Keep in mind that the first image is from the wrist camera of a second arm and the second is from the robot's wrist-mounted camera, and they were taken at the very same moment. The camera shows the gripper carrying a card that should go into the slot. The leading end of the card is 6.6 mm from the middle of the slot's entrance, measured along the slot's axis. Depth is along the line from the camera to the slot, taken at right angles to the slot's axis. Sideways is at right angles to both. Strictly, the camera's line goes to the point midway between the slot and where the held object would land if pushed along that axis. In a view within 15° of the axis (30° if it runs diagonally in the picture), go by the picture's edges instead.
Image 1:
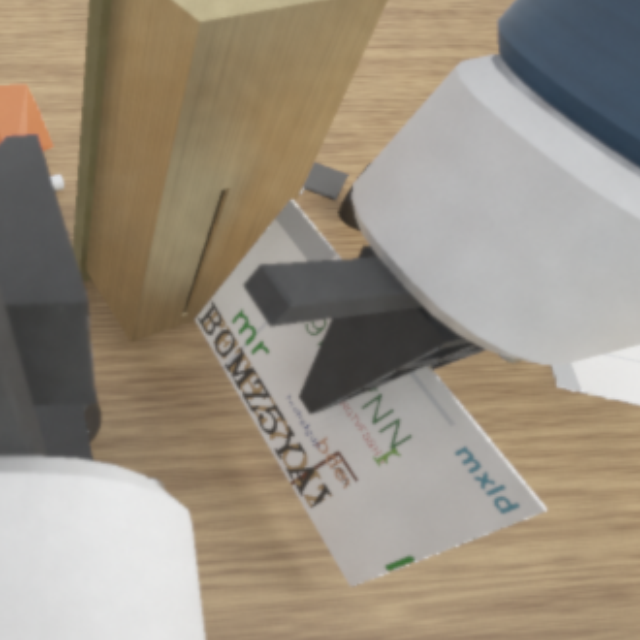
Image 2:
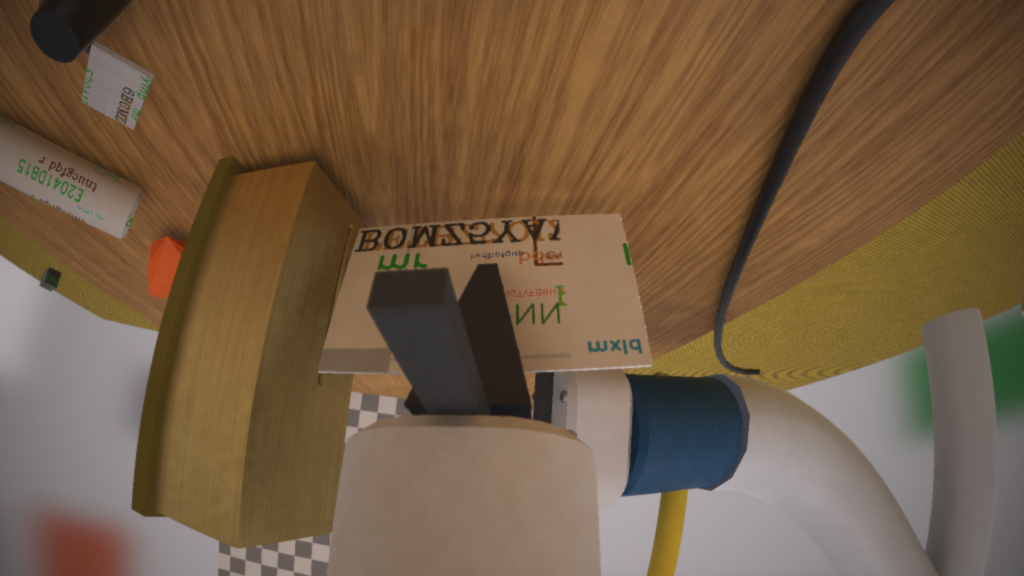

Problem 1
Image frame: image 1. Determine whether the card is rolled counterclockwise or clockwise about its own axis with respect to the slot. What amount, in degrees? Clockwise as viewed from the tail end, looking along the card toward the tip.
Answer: clockwise, 16 degrees
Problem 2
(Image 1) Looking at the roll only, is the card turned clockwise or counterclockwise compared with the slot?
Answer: clockwise
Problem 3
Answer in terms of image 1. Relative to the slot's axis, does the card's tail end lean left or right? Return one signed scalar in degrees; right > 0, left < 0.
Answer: -5
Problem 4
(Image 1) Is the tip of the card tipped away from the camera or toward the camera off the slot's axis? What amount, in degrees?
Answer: toward, 1 degree
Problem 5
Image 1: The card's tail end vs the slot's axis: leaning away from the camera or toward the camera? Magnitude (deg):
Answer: away, 1 degree
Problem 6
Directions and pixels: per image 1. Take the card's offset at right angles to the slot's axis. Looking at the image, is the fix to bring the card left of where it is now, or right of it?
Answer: The fix is to bring it left.
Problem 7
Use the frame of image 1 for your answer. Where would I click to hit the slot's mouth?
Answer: (202,259)
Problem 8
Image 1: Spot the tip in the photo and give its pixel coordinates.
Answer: (238,265)
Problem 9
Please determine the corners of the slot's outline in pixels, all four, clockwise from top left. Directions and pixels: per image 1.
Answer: (222,194), (226,193), (187,311), (184,312)
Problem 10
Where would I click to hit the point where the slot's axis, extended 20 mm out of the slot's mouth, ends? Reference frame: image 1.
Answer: (240,307)
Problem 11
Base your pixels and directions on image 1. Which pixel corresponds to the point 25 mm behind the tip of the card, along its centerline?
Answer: (283,332)
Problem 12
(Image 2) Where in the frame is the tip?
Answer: (339,292)
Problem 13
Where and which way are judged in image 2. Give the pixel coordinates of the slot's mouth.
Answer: (335,300)
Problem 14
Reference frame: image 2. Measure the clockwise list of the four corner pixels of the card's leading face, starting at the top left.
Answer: (358,231), (359,233), (319,368), (317,366)
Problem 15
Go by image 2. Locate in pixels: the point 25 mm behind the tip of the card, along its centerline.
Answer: (418,288)
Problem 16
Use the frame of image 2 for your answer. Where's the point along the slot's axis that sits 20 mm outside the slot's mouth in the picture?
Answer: (390,300)
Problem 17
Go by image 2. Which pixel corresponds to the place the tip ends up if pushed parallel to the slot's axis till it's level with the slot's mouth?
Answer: (321,292)
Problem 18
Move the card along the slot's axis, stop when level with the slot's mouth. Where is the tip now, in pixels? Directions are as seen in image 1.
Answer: (226,251)
